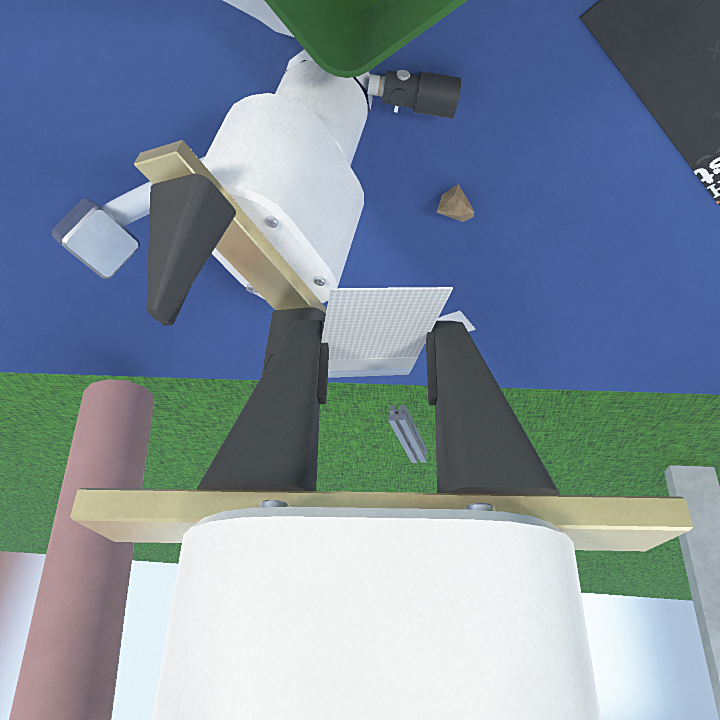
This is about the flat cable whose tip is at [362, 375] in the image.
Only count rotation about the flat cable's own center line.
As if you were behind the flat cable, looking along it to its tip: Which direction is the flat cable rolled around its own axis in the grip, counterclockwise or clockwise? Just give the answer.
Counterclockwise

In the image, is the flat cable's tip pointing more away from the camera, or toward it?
Away

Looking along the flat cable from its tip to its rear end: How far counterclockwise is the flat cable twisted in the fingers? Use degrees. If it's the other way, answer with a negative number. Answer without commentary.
-7

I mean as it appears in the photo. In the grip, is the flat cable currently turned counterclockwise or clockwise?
Counterclockwise

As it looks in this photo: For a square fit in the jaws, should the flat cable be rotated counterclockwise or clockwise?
Clockwise
